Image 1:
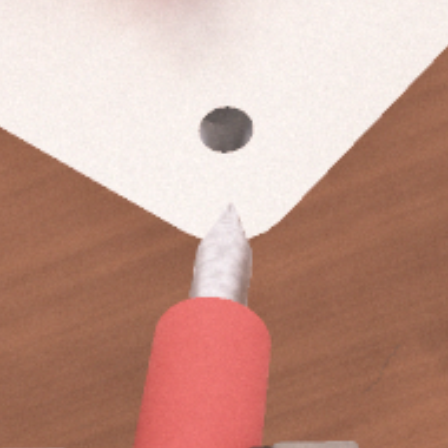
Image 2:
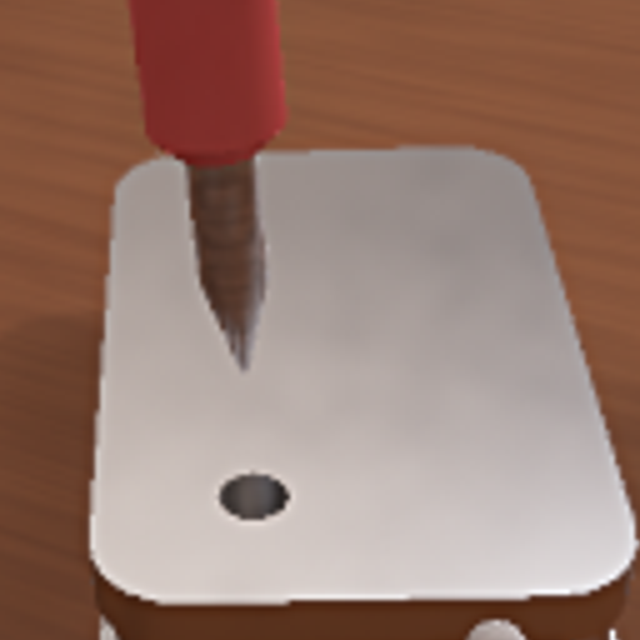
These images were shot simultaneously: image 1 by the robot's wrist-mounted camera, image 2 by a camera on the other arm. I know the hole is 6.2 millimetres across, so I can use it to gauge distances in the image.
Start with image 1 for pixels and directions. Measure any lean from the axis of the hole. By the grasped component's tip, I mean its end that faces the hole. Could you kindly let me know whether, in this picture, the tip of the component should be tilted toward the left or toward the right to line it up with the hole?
The tip should be tilted toward the left.

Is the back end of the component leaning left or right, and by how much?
Left, 9°
